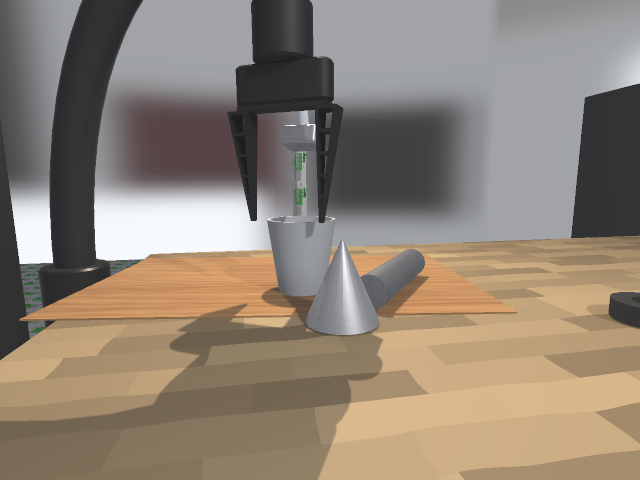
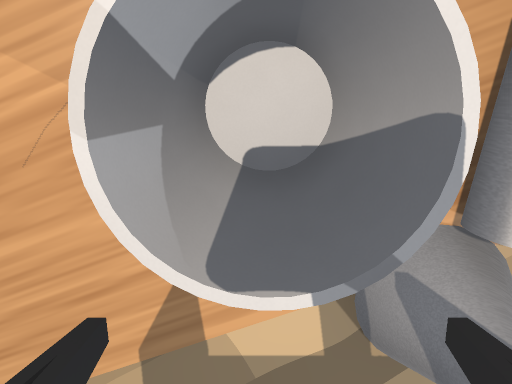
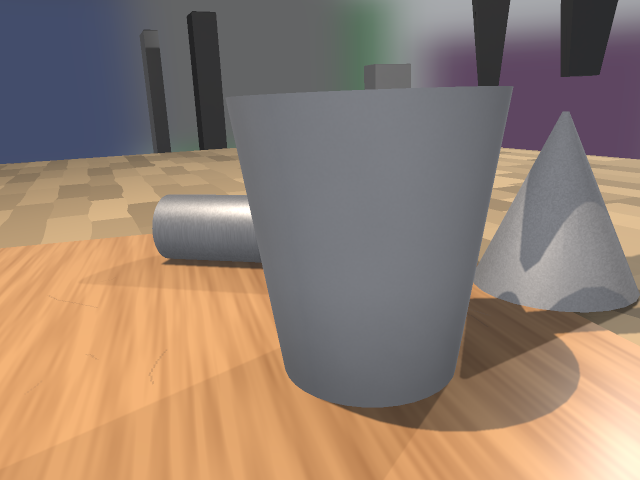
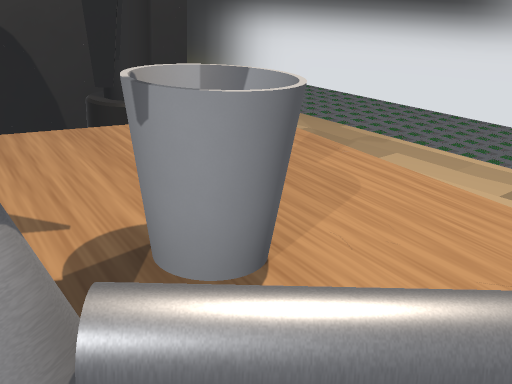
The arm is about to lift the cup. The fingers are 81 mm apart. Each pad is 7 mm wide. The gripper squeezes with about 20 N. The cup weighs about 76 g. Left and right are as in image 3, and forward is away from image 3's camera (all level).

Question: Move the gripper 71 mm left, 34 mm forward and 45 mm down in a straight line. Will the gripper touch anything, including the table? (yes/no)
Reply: yes
